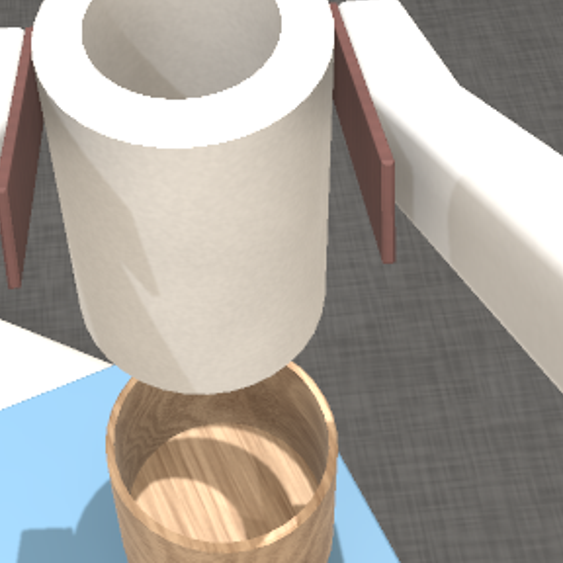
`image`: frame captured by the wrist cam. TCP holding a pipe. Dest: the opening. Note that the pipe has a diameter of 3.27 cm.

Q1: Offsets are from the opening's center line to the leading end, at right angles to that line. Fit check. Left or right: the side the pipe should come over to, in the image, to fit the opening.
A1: Right

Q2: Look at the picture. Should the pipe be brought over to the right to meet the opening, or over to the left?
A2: right
